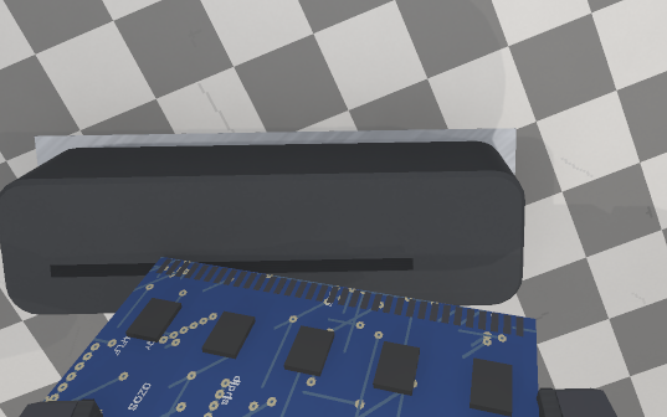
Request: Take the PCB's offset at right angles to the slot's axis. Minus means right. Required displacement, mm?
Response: 19.3 mm
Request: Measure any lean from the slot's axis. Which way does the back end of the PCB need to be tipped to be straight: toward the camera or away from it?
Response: The back end needs to be tipped toward the camera.
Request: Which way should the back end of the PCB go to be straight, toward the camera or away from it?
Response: Toward the camera, by 18°.
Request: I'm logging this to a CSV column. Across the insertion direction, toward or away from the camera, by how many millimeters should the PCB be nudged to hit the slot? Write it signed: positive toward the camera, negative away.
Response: -7.3
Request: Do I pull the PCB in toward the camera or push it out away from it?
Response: Push it out away from the camera, 7.3 mm.
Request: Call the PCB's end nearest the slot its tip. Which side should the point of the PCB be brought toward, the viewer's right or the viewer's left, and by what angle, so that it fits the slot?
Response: The viewer's left, 10°
